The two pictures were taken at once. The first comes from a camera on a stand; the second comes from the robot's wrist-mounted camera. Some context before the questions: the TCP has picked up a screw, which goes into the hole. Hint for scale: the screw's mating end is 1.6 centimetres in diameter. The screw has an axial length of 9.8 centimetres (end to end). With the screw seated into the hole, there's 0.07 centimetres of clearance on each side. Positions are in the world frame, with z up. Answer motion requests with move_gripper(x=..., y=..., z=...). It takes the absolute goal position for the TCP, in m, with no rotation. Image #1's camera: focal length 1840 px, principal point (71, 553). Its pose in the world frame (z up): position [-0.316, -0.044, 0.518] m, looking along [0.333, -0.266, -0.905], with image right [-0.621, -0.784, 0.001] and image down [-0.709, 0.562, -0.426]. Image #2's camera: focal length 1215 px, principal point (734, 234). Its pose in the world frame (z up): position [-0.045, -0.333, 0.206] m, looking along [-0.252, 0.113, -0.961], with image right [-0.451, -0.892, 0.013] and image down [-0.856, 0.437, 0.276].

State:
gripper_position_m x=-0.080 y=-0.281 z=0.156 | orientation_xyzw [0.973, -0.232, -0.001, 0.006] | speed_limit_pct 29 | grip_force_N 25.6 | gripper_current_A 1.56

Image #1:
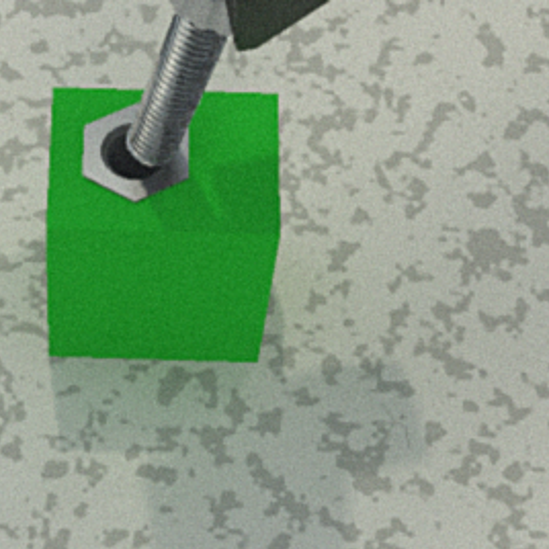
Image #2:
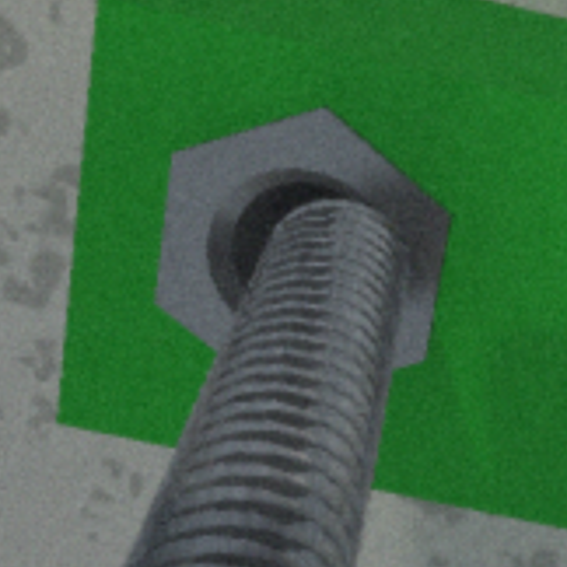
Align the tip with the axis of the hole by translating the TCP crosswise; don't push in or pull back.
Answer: move_gripper(x=-0.078, y=-0.276, z=0.156)
